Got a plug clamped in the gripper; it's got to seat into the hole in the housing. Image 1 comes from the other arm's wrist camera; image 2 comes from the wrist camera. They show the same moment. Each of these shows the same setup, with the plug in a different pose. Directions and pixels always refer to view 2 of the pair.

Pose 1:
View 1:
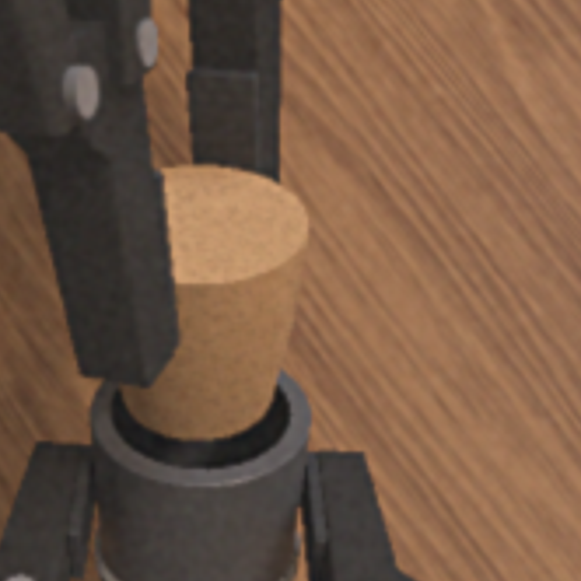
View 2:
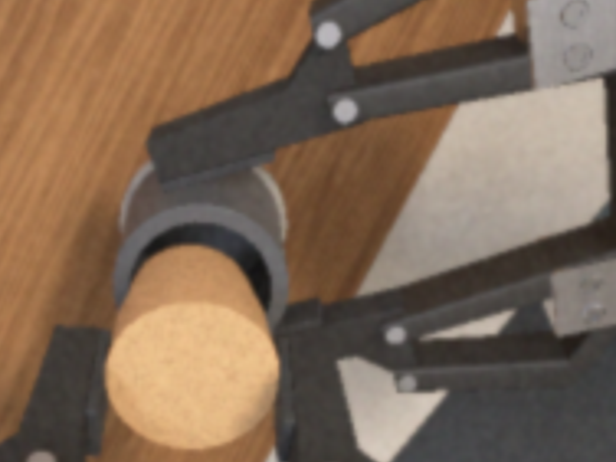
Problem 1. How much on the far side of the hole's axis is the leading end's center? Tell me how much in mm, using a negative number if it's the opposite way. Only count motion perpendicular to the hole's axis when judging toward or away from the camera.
+1.6

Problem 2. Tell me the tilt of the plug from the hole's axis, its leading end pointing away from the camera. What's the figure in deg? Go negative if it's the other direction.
-0.1

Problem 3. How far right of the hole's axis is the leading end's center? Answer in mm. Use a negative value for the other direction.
-2.2
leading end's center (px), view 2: (190, 301)
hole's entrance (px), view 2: (200, 290)

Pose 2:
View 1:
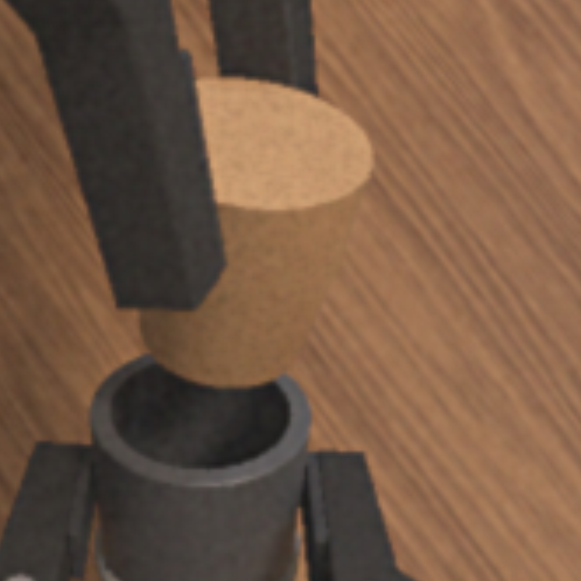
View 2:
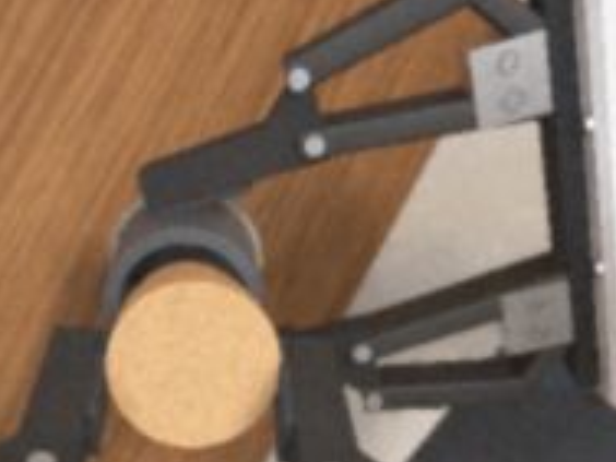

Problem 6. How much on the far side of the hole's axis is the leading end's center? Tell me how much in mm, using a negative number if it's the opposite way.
-3.7

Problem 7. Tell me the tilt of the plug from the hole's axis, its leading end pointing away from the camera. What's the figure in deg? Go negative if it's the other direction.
+6.0

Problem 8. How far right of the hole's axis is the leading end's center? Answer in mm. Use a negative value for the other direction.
+0.8
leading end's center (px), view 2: (187, 320)
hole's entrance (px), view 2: (184, 307)

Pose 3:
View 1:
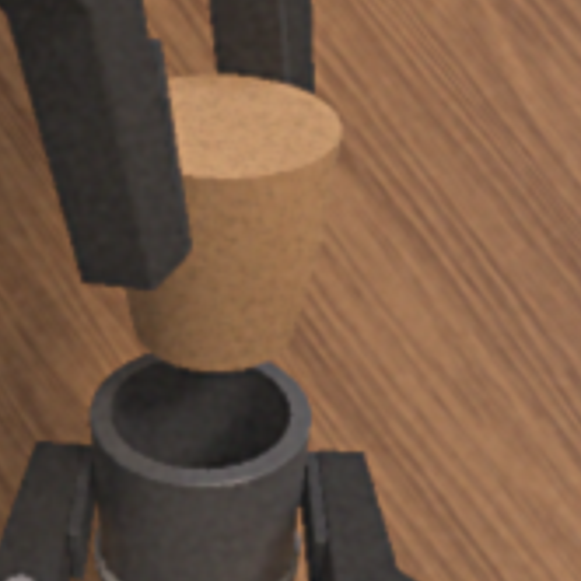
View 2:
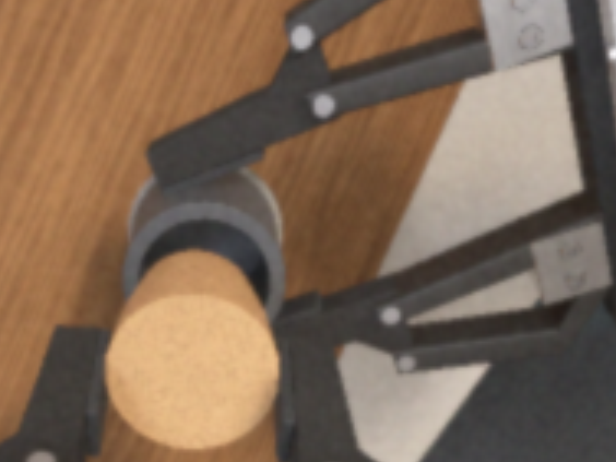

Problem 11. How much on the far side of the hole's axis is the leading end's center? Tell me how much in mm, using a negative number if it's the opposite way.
-1.2

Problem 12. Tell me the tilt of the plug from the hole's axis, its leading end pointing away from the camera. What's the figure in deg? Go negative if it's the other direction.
0.0

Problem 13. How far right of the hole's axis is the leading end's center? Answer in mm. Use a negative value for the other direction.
-2.0
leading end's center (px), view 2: (195, 308)
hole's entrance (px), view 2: (204, 284)

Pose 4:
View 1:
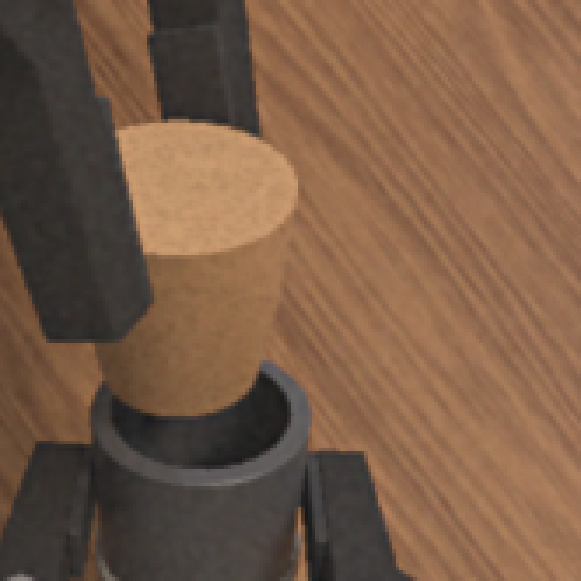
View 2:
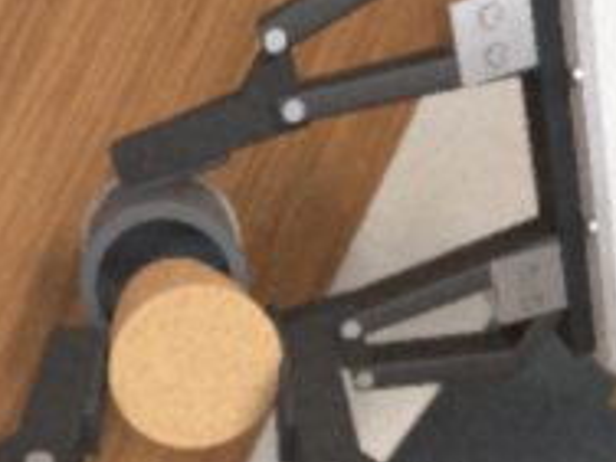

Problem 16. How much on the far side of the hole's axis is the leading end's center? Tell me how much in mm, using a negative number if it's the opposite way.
+3.4

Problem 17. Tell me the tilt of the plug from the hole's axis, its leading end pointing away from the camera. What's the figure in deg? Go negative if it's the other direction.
+1.2

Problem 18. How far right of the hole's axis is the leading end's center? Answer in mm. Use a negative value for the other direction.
+2.2
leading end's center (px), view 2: (176, 316)
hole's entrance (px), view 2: (164, 287)

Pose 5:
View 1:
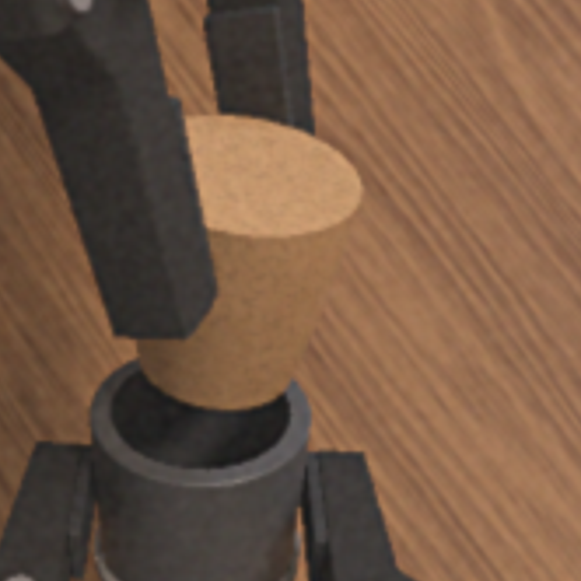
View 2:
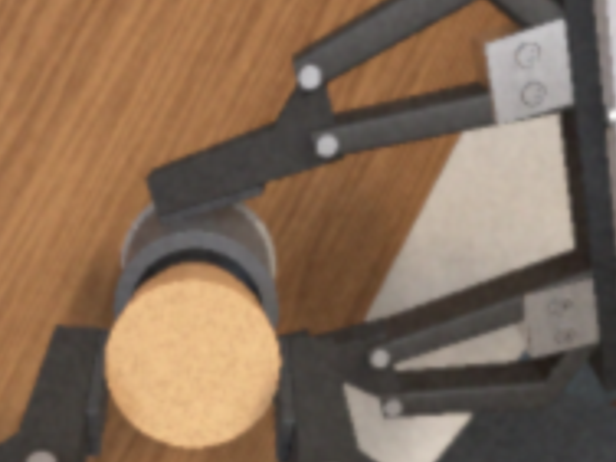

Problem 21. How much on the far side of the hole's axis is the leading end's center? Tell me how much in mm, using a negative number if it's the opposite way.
-2.7

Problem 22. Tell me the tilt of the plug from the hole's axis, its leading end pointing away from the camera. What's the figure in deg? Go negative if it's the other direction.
+5.6

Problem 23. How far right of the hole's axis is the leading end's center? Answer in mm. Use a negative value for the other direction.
-0.1
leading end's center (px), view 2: (195, 321)
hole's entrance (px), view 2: (196, 314)

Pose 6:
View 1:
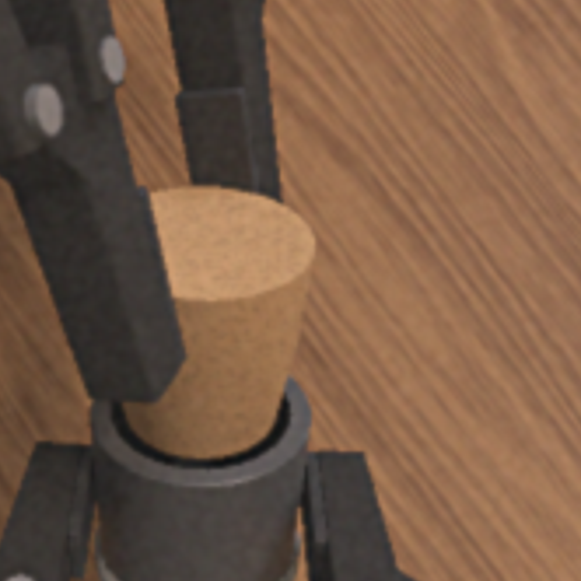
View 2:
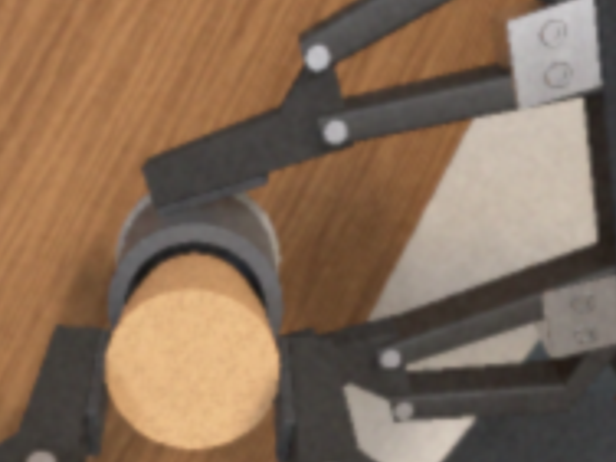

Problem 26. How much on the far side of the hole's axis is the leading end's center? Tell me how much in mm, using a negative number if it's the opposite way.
0.0

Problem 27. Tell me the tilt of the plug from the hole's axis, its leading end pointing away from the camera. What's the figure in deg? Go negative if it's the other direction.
0.0

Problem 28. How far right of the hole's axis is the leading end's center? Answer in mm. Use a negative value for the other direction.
0.0
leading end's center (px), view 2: (195, 312)
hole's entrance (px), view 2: (195, 312)
